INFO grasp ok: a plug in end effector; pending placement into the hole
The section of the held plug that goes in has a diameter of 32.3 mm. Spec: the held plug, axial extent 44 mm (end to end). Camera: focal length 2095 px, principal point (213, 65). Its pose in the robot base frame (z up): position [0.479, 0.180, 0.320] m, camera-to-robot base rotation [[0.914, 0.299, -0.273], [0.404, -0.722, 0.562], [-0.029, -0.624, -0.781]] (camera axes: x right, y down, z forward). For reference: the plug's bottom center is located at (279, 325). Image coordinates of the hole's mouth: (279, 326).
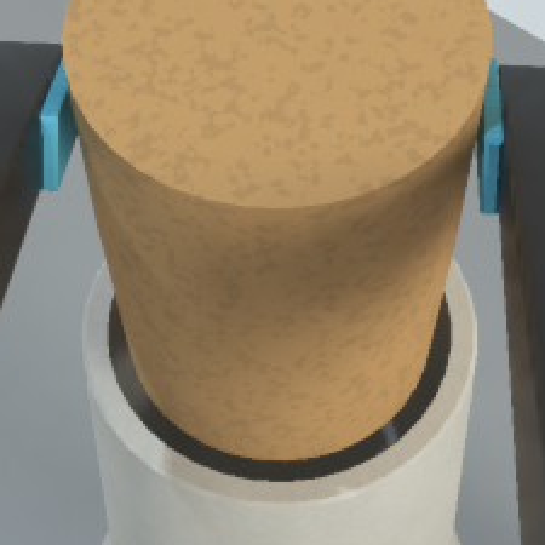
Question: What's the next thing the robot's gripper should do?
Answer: It's lined up and straight, so slide it straight in.

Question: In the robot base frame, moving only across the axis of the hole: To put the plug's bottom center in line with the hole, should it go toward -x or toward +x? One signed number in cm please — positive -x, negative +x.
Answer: 0.00

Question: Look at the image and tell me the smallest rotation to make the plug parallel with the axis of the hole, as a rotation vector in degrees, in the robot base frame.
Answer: [0, 0, 0]
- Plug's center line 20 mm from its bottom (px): (278, 206)
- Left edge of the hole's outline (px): (107, 327)
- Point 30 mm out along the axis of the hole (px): (277, 140)
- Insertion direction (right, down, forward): [0.03, 0.62, 0.78]
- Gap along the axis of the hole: 0.02 cm
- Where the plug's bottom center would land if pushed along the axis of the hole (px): (279, 326)
